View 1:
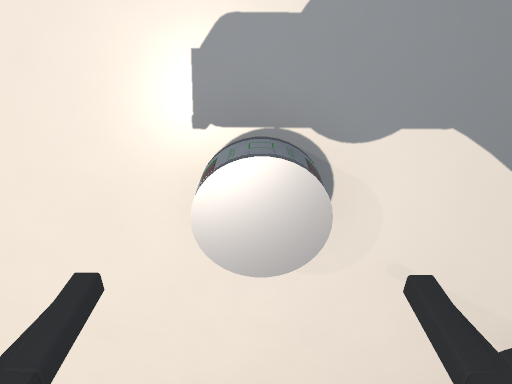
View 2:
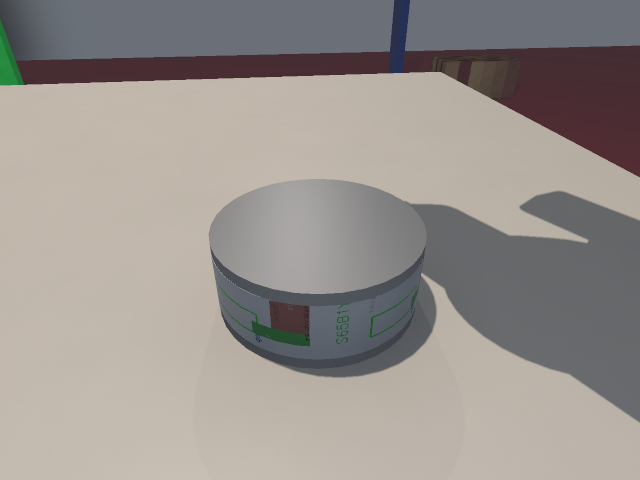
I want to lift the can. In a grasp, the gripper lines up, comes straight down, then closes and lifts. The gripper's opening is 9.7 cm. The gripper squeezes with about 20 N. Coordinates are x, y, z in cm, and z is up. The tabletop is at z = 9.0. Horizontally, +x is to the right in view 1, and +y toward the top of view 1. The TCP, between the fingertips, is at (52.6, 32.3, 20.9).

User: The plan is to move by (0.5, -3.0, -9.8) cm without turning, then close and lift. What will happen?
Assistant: It's held firmly, and lifts cleanly.

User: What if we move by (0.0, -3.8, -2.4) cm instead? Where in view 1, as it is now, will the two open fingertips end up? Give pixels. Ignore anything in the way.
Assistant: (144, 308) and (364, 310)

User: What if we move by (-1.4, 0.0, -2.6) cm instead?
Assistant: (96, 234) and (342, 236)
